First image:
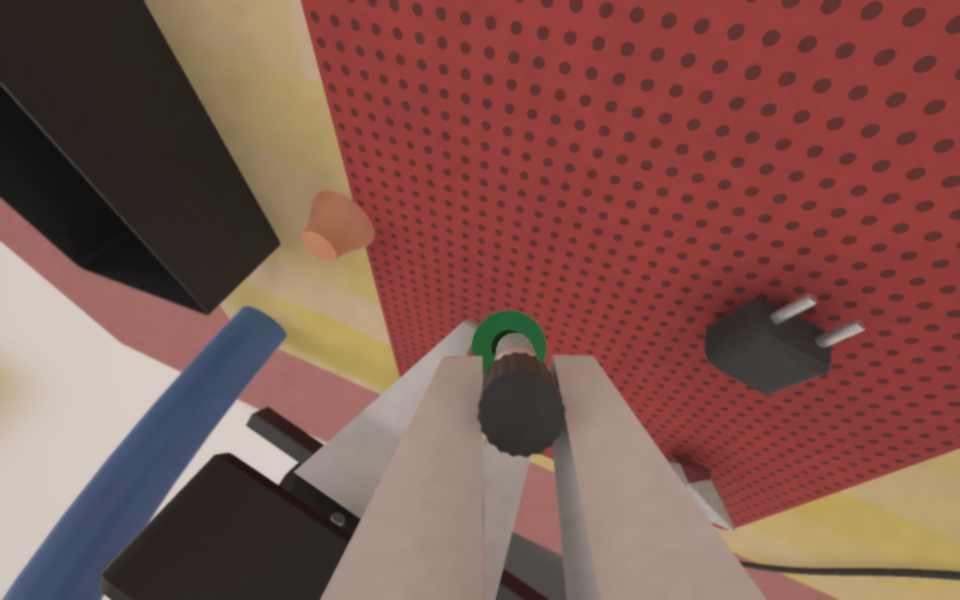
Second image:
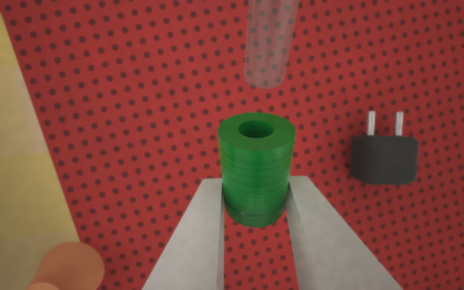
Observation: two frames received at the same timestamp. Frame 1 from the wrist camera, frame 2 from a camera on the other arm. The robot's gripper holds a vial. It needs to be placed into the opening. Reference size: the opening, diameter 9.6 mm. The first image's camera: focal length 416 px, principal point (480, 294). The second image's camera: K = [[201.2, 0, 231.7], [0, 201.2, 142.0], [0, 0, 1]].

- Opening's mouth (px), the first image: (509, 347)
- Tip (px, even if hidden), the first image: (514, 350)
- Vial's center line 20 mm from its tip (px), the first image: (516, 367)
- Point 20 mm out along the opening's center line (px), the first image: (512, 345)
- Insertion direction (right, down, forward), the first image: [0.03, 0.15, 0.99]
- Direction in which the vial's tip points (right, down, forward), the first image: [0.07, -0.03, 1.00]
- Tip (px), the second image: (263, 80)
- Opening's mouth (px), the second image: (255, 128)
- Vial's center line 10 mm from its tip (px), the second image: (269, 32)
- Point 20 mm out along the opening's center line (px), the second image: (258, 46)
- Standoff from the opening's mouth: 12.9 mm
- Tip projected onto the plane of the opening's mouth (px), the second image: (261, 129)
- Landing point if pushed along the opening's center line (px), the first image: (512, 351)

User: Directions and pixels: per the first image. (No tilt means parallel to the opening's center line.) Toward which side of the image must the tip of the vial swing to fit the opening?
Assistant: Left

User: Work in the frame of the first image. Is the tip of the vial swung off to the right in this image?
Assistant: Yes.

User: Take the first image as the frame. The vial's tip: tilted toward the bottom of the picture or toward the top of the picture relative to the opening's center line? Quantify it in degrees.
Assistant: 10 deg up

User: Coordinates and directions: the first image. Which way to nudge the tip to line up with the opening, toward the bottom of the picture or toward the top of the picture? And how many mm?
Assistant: 1.1 mm up
